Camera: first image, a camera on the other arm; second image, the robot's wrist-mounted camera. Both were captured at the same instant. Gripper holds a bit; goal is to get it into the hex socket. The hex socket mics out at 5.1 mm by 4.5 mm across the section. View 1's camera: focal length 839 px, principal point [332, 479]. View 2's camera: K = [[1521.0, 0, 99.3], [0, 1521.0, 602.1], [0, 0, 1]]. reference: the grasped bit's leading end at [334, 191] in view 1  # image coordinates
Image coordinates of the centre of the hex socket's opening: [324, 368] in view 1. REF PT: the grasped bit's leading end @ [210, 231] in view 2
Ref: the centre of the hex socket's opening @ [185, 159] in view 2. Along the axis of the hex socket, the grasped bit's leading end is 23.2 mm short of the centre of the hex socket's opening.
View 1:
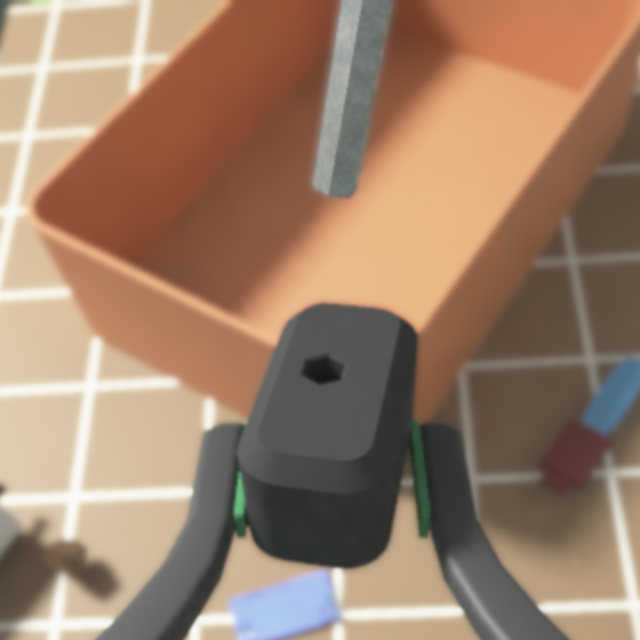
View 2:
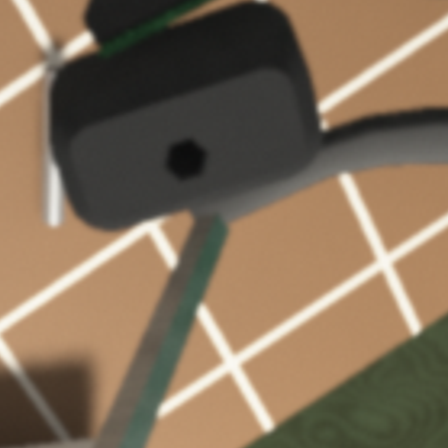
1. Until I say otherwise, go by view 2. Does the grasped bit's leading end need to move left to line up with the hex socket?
yes
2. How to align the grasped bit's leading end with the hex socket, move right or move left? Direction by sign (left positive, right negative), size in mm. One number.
1.1
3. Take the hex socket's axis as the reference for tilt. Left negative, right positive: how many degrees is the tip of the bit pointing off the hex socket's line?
13°
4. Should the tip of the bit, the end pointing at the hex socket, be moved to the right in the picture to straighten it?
No
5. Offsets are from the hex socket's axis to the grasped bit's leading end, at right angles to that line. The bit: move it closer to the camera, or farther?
Farther
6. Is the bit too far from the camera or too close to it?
Too close to the camera, by 2.1 mm.
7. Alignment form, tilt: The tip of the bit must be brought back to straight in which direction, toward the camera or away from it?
The tip must be brought back 8° toward the camera.
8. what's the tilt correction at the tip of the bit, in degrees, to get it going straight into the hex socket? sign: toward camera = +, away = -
+8°
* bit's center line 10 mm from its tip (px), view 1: [354, 77]
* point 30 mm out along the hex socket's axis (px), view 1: [314, 111]
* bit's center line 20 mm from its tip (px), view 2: [177, 308]
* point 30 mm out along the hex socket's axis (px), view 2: [208, 282]
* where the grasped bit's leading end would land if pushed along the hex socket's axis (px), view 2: [192, 140]
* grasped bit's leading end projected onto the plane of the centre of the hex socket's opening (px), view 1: [338, 378]
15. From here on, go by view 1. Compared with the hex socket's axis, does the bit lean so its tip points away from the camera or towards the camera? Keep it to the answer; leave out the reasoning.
towards
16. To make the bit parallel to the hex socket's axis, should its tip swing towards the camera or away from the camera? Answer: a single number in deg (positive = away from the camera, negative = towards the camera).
10
